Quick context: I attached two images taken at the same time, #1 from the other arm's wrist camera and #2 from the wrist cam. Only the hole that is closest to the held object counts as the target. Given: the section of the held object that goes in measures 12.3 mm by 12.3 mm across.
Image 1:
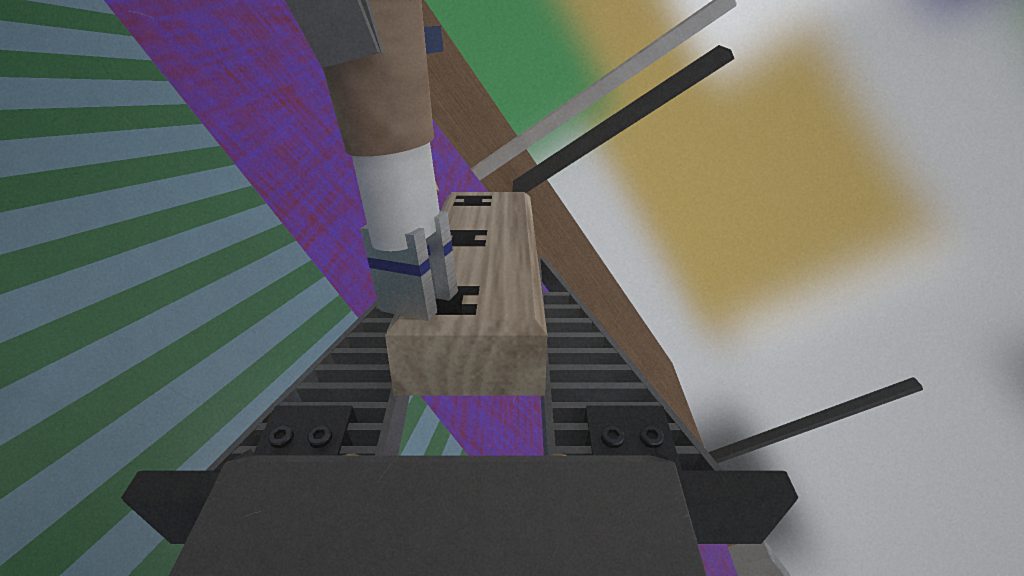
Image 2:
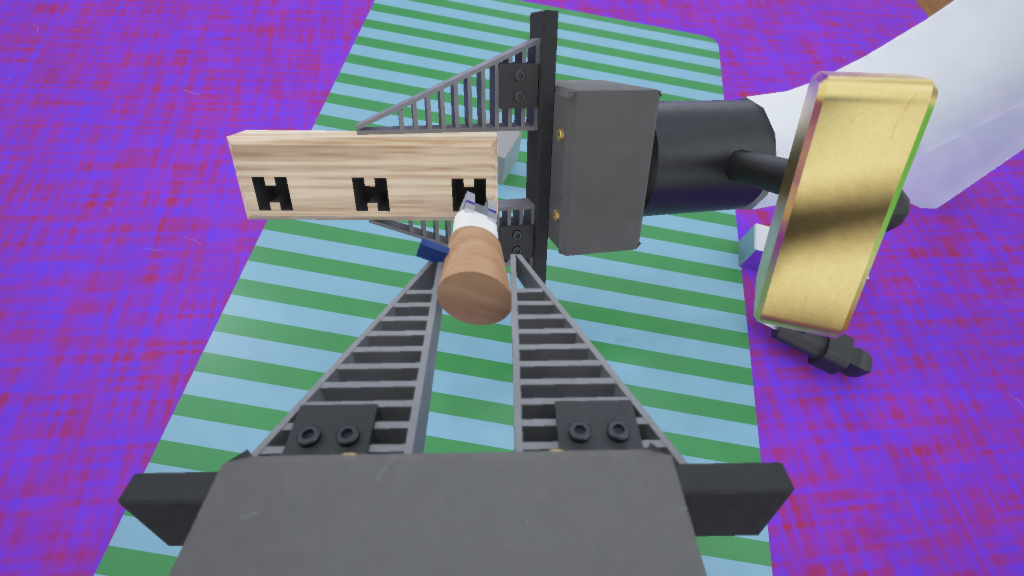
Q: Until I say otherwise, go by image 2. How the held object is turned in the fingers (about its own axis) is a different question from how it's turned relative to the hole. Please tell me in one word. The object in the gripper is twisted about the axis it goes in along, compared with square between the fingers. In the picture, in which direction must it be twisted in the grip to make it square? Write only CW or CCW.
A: CCW
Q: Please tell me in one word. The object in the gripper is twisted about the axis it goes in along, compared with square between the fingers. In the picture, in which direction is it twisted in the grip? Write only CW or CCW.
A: CW
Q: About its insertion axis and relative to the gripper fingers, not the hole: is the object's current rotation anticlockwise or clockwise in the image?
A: clockwise
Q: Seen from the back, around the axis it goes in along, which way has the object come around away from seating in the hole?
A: Clockwise
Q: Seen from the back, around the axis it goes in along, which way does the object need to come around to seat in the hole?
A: Counterclockwise
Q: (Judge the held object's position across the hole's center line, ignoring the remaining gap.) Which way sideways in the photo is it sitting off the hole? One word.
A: right
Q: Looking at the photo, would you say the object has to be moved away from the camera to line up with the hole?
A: No
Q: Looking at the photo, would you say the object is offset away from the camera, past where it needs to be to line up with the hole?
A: Yes
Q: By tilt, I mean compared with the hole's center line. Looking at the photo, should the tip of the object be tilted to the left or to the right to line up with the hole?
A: To the right.
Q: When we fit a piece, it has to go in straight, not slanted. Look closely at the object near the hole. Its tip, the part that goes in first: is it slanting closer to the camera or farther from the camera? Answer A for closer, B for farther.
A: A
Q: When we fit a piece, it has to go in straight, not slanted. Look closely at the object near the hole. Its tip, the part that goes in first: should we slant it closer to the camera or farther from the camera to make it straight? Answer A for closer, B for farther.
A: B
